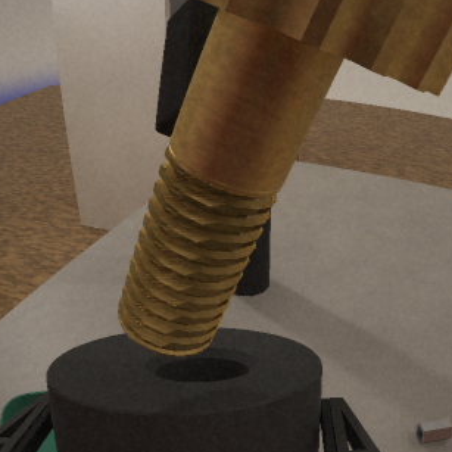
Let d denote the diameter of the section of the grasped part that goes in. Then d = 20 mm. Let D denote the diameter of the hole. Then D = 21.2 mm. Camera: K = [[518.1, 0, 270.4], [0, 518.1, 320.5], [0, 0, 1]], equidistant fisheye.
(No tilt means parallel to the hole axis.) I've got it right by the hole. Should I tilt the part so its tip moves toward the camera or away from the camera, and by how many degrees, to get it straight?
Tip toward the camera, 28°

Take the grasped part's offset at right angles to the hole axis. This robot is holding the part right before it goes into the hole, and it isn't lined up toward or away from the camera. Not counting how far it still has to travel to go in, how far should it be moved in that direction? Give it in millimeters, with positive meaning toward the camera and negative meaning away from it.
-11 mm

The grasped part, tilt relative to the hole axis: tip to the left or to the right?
Left

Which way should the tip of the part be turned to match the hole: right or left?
Right

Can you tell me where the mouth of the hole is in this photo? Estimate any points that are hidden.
x=201, y=363

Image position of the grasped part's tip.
x=165, y=323

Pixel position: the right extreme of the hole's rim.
x=248, y=361

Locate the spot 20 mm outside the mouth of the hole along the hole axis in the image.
x=199, y=273

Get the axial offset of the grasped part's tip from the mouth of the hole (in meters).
0.012 m

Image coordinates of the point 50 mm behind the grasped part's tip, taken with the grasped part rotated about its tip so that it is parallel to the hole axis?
x=163, y=64

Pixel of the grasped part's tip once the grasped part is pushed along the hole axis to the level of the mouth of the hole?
x=168, y=381

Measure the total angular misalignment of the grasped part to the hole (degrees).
33 degrees
